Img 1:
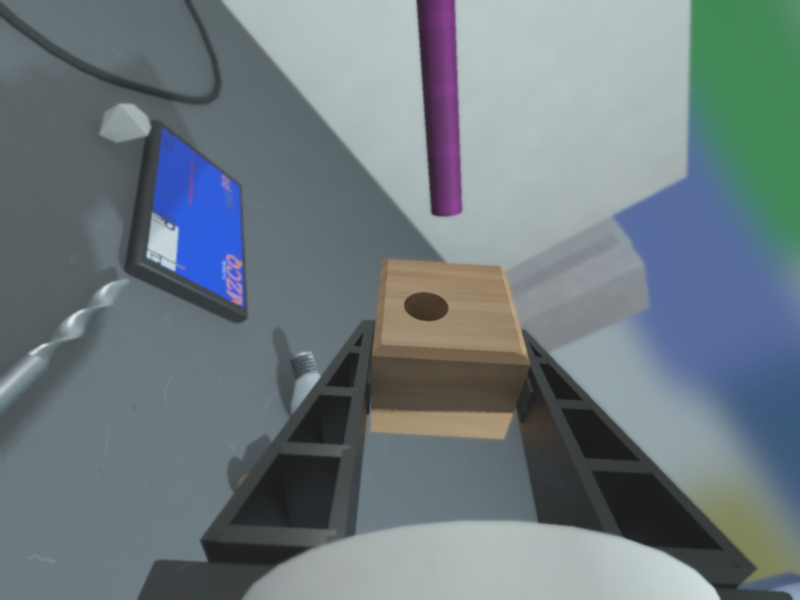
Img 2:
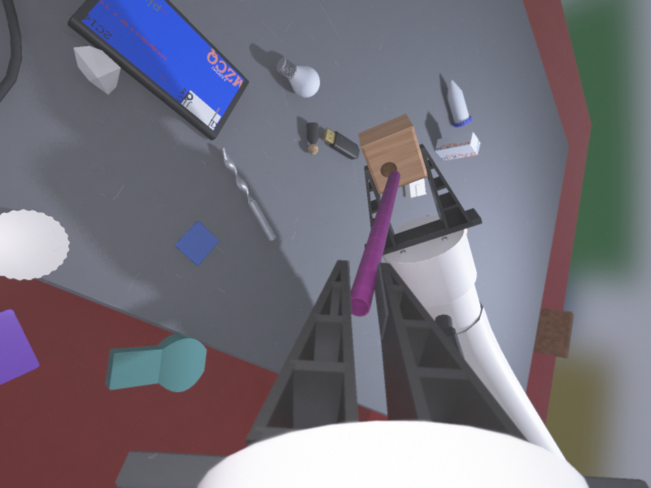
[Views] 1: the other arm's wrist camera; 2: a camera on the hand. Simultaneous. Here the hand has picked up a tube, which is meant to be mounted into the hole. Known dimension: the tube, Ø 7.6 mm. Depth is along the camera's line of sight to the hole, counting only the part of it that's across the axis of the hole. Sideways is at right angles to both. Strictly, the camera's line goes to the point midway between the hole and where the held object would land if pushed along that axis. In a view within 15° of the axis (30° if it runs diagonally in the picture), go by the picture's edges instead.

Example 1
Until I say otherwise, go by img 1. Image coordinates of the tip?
[446, 211]
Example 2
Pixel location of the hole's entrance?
[426, 306]
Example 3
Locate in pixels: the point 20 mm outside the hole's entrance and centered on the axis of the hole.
[433, 242]
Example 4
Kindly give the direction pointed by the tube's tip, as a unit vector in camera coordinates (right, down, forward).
[0.10, 0.87, 0.47]
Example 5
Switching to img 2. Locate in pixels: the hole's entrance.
[388, 169]
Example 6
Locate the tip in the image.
[394, 176]
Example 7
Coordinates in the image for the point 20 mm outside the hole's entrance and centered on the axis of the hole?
[392, 181]
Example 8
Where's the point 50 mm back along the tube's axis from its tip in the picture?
[387, 203]
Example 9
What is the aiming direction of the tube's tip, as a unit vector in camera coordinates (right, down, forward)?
[0.25, -0.46, 0.85]
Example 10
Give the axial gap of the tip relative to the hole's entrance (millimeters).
25.3 mm
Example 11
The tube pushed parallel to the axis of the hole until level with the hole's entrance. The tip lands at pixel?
[390, 161]
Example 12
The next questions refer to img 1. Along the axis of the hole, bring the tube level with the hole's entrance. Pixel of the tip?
[435, 293]
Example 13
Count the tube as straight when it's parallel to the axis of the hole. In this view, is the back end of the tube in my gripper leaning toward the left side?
Yes
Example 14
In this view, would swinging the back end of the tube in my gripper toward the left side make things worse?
Yes
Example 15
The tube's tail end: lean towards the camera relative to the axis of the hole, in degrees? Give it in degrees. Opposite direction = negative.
-9.9
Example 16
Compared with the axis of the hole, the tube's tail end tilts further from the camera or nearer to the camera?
further
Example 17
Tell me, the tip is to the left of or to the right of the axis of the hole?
right
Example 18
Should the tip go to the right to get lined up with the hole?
no
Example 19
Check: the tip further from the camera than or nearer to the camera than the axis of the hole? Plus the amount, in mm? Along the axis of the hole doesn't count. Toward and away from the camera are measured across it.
further, 5.8 mm
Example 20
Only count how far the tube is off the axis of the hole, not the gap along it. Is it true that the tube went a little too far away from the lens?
Yes
